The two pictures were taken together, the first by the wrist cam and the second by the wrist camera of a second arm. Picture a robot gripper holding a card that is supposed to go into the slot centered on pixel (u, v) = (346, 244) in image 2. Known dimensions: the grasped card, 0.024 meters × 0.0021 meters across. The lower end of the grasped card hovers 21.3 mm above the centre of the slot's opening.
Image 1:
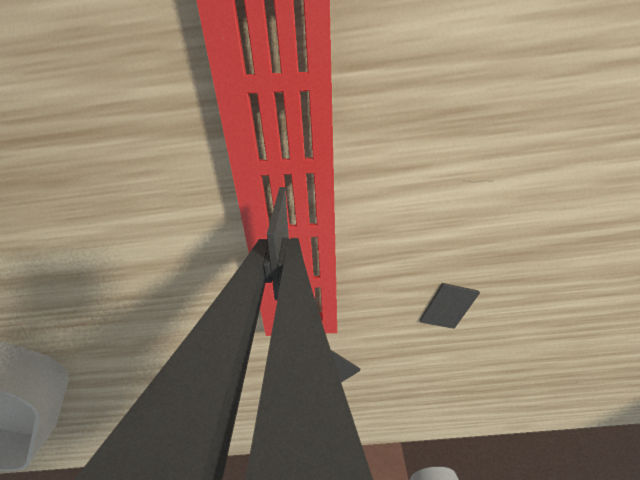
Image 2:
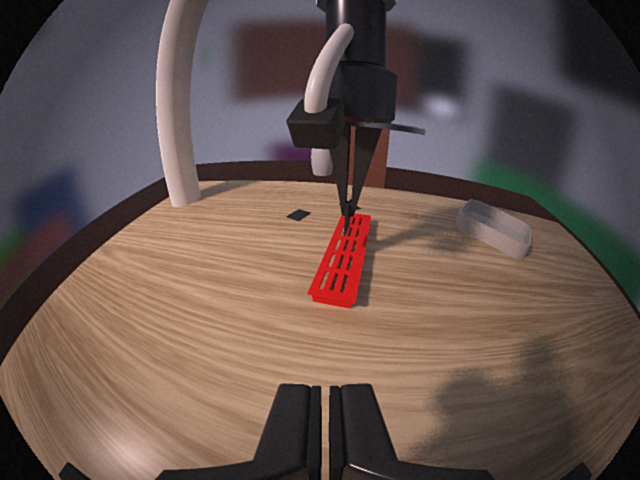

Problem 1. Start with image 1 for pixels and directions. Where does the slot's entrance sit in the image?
(290, 202)

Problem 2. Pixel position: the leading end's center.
(284, 216)

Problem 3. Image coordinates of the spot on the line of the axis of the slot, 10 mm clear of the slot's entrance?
(288, 212)

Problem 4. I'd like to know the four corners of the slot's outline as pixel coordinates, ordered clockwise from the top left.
(283, 175), (291, 174), (296, 226), (289, 227)

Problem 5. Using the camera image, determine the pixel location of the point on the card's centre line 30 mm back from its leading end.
(275, 265)

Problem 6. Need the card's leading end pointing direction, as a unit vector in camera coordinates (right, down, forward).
[-0.02, -0.53, 0.85]

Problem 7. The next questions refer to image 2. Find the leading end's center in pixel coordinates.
(346, 230)

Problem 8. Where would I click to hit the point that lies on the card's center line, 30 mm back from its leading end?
(348, 204)

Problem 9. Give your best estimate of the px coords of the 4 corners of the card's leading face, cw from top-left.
(348, 225), (349, 225), (345, 235), (343, 235)

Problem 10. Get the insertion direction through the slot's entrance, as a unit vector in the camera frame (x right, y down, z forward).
[-0.02, 0.83, 0.56]

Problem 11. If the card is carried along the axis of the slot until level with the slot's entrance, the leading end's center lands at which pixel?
(345, 246)

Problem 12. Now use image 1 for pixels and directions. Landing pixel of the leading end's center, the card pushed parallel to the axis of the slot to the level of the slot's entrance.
(289, 193)

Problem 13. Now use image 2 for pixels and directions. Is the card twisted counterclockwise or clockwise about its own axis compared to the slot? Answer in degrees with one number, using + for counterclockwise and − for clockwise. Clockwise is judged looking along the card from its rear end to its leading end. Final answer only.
-2

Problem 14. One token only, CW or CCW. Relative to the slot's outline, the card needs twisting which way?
CCW

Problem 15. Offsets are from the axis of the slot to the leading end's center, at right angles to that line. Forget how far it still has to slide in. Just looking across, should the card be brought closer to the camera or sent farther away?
farther away

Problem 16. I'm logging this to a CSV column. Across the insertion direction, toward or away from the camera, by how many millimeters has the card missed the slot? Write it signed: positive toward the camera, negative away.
4.0

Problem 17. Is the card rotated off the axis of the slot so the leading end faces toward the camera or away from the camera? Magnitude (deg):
0°
